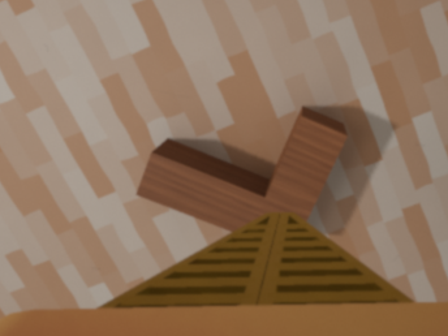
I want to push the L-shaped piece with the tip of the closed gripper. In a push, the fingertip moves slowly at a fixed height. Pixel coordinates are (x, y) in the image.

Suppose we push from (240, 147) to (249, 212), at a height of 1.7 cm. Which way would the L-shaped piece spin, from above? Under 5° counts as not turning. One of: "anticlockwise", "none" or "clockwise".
anticlockwise
